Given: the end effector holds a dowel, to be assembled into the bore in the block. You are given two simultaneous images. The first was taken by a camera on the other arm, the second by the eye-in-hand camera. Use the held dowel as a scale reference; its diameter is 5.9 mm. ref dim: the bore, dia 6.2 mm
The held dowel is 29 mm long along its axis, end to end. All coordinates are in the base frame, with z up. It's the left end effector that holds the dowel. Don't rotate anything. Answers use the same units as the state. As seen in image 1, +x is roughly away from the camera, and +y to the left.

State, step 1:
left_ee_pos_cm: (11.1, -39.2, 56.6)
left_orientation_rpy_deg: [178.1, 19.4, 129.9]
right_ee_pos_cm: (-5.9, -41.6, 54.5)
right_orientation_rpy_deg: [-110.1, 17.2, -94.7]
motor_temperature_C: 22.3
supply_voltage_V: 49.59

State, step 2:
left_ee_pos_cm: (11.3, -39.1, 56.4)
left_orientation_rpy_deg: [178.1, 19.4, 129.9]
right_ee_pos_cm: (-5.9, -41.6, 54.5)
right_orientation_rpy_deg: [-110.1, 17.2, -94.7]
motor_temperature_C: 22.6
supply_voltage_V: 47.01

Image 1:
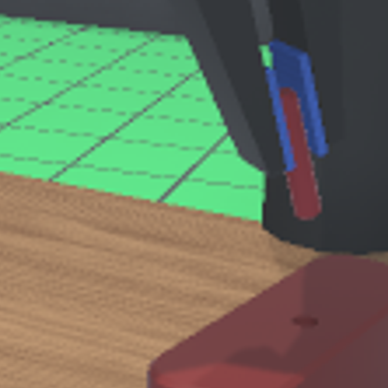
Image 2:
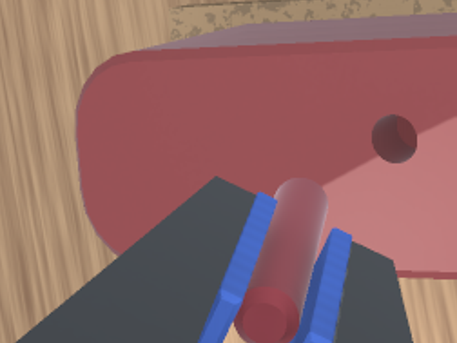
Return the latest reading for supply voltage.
47.01 V
